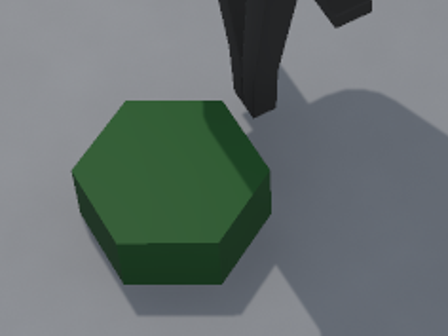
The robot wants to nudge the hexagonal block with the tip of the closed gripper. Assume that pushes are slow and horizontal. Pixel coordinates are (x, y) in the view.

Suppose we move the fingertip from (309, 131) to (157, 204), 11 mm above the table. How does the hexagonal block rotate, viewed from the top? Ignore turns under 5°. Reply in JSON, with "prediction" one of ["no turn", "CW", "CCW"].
{"prediction": "no turn"}
